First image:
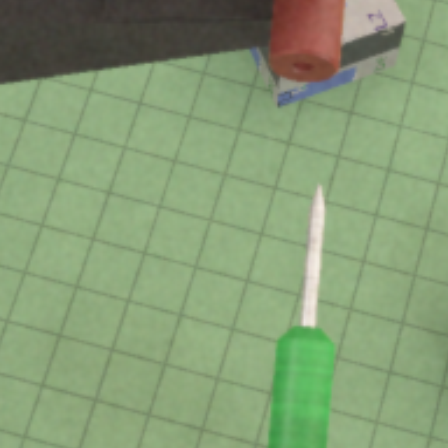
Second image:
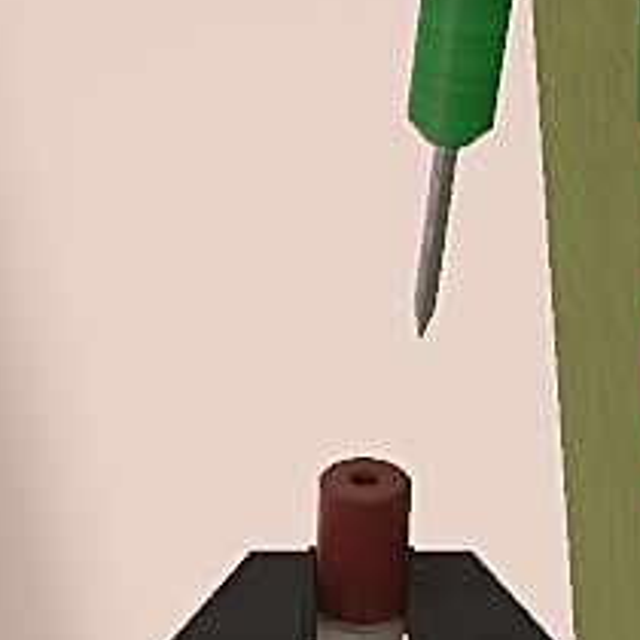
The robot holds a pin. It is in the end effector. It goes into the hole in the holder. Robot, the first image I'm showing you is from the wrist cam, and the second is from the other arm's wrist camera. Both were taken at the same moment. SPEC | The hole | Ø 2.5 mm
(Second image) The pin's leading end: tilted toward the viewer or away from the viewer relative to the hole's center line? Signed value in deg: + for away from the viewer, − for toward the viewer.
-1.3
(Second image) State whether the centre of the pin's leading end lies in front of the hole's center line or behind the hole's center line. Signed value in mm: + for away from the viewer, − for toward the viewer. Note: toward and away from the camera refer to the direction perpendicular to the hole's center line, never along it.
+4
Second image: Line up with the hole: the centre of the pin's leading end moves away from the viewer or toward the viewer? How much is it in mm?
Toward, 4 mm
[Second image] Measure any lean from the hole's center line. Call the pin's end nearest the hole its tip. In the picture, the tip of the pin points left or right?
left
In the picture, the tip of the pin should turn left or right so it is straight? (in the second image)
right
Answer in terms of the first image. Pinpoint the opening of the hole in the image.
[303, 68]
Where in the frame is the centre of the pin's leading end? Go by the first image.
[319, 184]
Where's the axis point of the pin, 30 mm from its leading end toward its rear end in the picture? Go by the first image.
[299, 424]
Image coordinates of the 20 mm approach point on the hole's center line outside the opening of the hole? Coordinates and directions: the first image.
[288, 229]
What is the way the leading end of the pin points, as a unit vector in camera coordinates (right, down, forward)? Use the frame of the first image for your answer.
[0.08, -1.00, 0.01]
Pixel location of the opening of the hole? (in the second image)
[365, 477]
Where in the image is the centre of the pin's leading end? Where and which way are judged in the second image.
[420, 337]
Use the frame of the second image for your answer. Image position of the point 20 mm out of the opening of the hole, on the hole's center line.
[371, 274]
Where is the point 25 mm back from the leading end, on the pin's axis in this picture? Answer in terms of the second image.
[458, 56]
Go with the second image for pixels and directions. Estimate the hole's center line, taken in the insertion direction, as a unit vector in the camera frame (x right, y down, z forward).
[-0.02, 0.86, 0.51]
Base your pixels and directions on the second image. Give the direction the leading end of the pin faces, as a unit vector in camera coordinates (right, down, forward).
[-0.10, 0.87, 0.49]
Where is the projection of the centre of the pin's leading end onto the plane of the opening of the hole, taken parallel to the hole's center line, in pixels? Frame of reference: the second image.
[414, 458]
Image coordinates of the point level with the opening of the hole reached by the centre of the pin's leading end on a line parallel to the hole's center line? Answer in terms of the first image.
[328, 88]
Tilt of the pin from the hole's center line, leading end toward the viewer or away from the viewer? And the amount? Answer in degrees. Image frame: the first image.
Toward, 4.8°
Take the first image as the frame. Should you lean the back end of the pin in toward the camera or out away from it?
toward
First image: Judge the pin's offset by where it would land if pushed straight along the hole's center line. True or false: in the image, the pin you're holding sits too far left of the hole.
False
